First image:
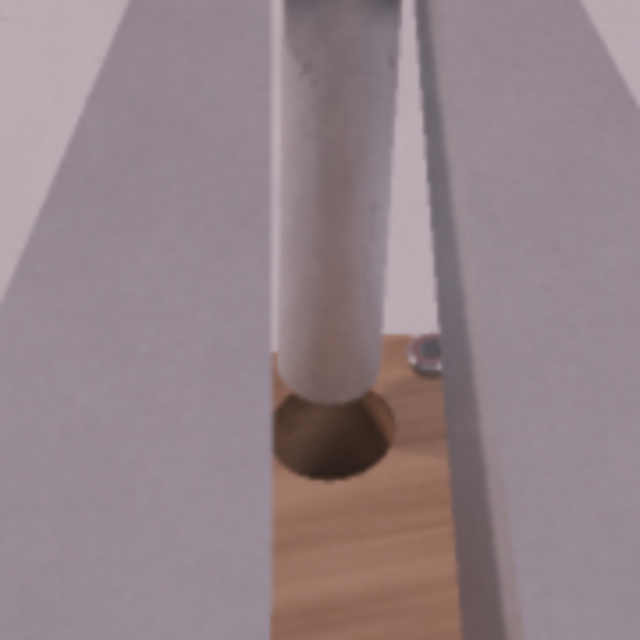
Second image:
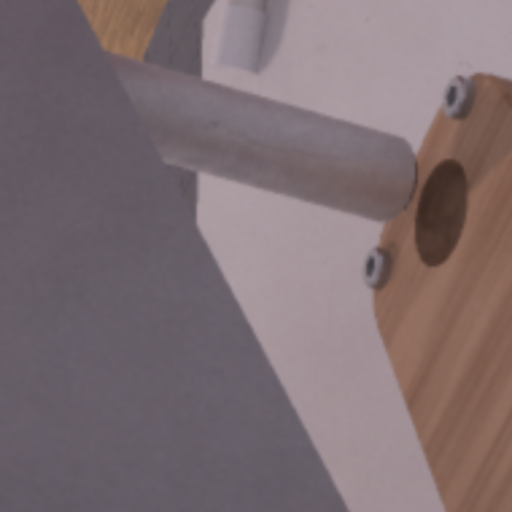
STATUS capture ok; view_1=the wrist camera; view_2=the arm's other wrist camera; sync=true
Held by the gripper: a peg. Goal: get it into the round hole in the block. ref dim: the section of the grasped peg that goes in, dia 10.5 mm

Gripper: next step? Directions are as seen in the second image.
Tilt the peg's back end 8° farther from the camera, pivoting on its leading end. Move the peg 0.22 cm down in the image and 0.28 cm closer to the camera. Then slide it straight in.
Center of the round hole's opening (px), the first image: (331, 429)
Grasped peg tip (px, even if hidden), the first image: (328, 368)
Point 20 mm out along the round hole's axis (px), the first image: (316, 277)
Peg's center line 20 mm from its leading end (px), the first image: (333, 228)
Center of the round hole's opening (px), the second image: (440, 212)
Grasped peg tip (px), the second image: (397, 181)
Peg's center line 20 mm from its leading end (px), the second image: (248, 139)
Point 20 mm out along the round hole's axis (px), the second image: (279, 170)
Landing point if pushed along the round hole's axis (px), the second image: (434, 191)
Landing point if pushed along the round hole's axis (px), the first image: (331, 402)
